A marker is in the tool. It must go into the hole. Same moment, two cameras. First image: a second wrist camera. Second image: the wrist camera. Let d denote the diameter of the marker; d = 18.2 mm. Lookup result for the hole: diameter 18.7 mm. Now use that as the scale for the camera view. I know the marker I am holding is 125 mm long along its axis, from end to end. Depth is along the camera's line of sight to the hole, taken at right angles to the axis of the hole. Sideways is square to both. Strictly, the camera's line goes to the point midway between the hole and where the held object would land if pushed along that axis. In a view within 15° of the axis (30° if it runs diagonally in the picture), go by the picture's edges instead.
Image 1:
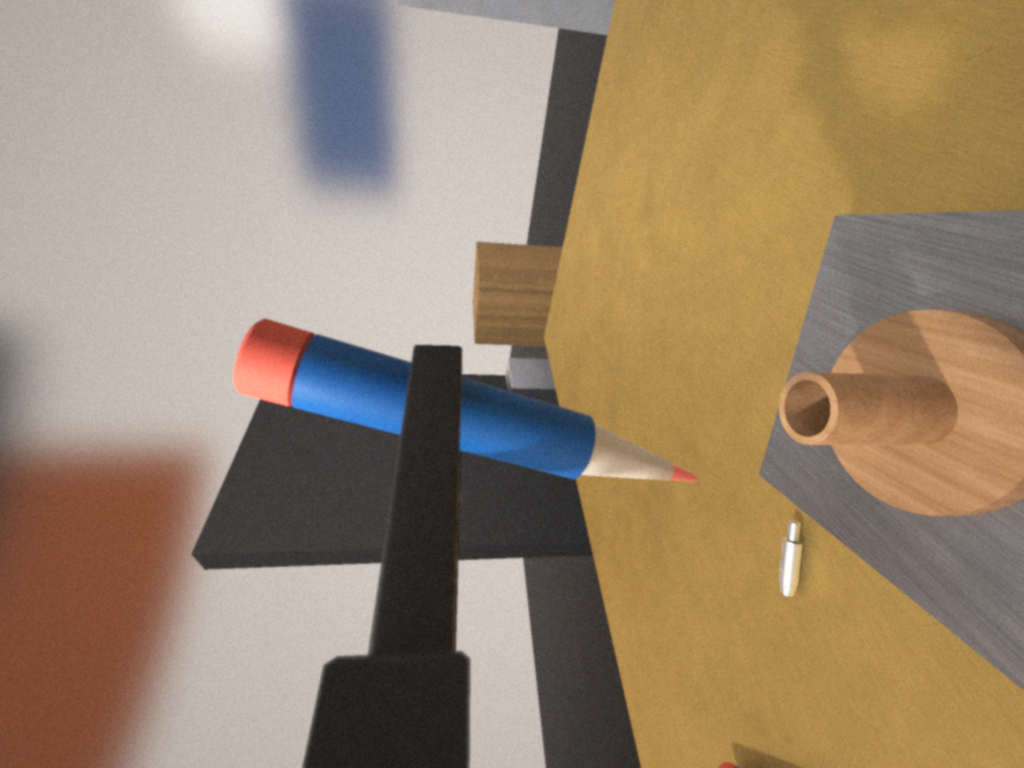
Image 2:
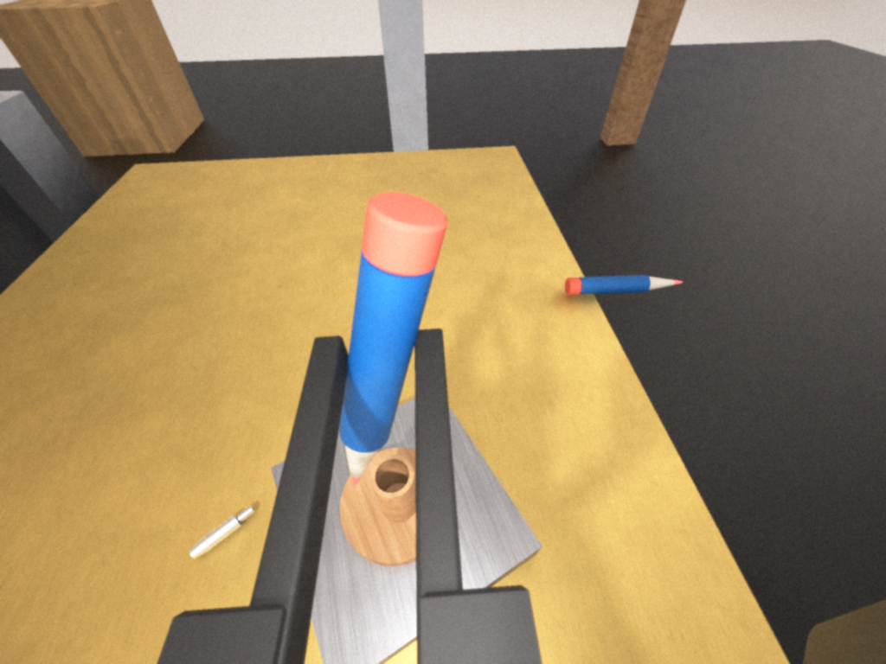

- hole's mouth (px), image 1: (806, 408)
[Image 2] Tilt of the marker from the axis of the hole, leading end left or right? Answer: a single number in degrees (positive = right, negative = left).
-16
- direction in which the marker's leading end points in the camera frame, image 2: [-0.24, 0.74, 0.63]
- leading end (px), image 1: (695, 478)
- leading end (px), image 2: (354, 483)
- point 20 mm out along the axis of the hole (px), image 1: (750, 407)
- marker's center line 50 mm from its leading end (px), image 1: (544, 436)
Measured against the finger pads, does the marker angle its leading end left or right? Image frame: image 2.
left
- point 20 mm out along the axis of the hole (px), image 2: (387, 459)
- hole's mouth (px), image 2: (392, 475)
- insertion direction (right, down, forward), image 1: [0.99, 0.02, 0.14]
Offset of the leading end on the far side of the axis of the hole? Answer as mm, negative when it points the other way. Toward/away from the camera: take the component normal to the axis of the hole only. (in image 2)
-14
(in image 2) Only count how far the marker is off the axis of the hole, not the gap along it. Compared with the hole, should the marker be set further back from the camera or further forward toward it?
Further back
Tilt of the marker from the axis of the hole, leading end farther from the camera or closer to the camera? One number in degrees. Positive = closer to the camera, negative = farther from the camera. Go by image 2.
0
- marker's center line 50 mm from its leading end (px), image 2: (368, 412)
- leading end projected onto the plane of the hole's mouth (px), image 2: (369, 514)
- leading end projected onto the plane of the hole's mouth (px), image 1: (819, 477)
